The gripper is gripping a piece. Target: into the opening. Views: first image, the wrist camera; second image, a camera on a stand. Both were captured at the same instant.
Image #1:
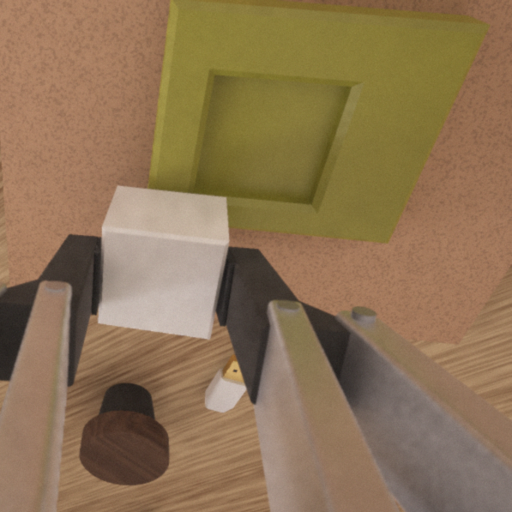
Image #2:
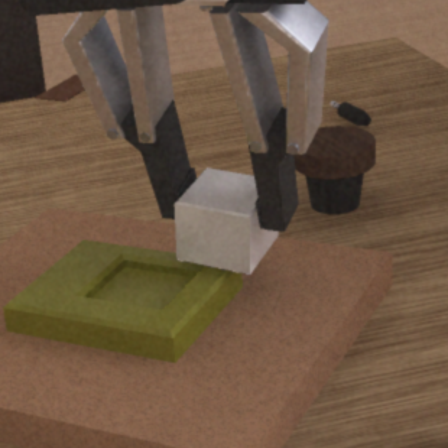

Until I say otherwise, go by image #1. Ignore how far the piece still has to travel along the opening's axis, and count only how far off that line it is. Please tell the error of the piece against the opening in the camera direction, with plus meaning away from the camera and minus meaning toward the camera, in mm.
+23 mm
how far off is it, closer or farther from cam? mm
farther, 23 mm
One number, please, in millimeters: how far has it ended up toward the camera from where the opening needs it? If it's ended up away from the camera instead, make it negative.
-23 mm
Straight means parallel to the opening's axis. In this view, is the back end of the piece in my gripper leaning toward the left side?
Yes
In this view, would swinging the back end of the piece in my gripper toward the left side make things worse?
Yes
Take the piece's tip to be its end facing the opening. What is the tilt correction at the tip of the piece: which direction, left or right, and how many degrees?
Left, 3°
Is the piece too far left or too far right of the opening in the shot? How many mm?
Left, 34 mm
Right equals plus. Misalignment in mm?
-34 mm
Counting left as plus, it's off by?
34 mm
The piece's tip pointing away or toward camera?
away
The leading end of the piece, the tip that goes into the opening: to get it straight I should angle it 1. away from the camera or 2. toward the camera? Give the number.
2
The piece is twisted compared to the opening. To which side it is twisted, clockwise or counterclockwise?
Counterclockwise
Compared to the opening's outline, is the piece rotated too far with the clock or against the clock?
against
